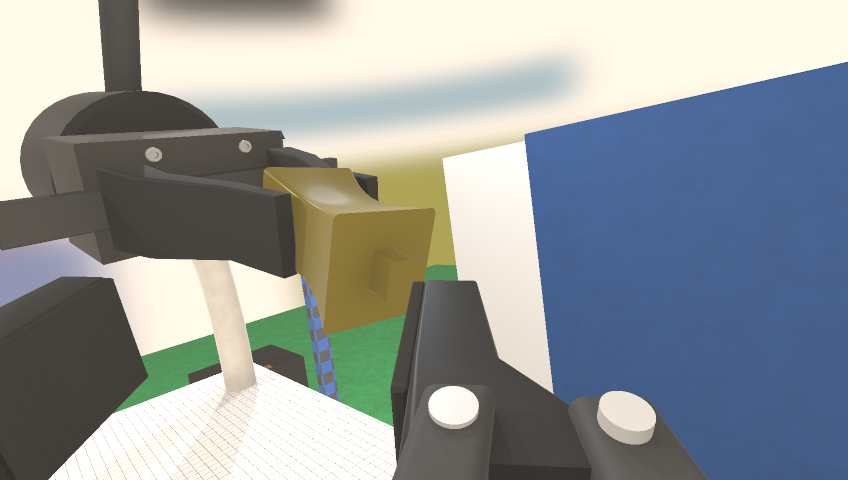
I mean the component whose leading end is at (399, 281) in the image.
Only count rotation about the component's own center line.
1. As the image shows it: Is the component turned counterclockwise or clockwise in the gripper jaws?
Clockwise
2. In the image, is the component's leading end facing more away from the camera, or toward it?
Toward
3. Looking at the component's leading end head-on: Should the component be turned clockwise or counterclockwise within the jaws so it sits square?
Counterclockwise
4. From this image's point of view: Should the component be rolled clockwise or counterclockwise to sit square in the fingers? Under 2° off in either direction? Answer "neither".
Counterclockwise
